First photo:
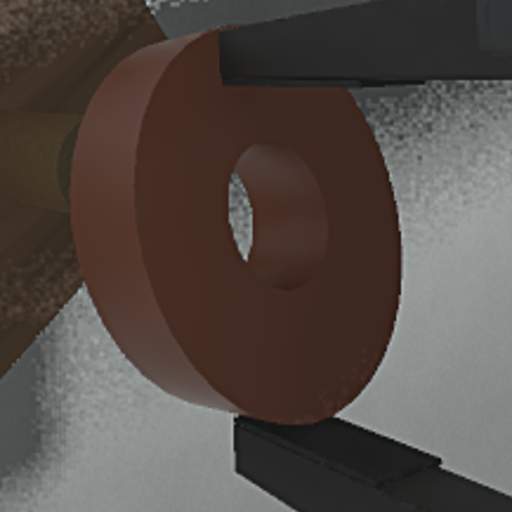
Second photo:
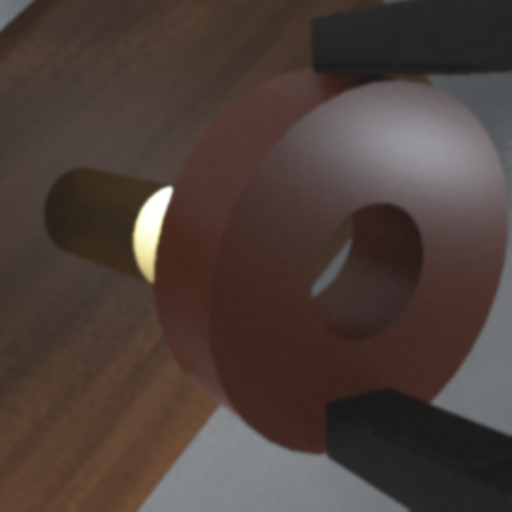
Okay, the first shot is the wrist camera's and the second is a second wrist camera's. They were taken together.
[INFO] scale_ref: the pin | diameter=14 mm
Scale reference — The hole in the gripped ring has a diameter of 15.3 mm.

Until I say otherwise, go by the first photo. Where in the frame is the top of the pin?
(98, 167)

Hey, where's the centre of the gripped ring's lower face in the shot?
(206, 215)

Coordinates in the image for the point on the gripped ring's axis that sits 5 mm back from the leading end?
(246, 214)

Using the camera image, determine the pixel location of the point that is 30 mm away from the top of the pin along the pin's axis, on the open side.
(309, 198)

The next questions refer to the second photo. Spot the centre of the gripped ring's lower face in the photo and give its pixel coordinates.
(301, 240)

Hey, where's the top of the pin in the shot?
(176, 238)

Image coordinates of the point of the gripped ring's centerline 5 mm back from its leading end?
(338, 258)

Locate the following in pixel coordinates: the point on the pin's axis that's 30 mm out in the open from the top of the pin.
(386, 298)

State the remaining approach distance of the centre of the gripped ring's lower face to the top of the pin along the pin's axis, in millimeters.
19 mm

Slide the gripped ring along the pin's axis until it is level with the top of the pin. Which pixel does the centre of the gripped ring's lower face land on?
(184, 212)

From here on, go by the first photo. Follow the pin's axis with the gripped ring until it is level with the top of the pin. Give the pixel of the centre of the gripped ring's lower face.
(90, 193)

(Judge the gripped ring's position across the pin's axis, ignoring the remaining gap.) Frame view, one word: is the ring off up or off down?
down

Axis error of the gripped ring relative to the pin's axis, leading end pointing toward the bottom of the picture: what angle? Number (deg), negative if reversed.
+10

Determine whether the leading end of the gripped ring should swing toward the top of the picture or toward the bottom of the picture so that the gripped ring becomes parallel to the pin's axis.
Up

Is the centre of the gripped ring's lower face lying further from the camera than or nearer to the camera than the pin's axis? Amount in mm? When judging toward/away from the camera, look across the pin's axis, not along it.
1 mm nearer

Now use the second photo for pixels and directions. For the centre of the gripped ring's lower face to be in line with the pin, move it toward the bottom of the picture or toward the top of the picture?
Down

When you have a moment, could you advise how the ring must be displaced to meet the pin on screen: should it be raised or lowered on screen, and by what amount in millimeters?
Lowered, 4 mm
